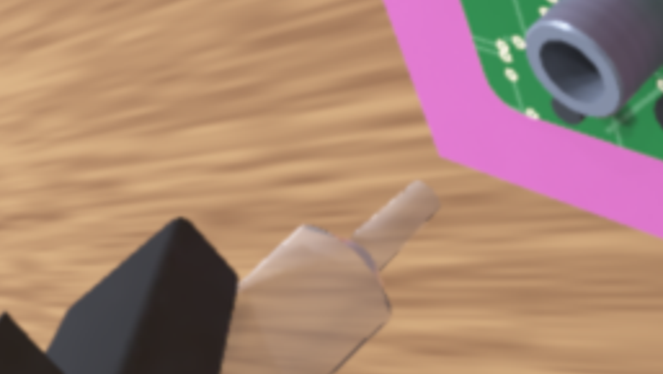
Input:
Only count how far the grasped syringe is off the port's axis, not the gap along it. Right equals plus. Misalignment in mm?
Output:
-2 mm
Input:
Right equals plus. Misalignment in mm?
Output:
-2 mm
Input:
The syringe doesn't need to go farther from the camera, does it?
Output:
No, it doesn't.
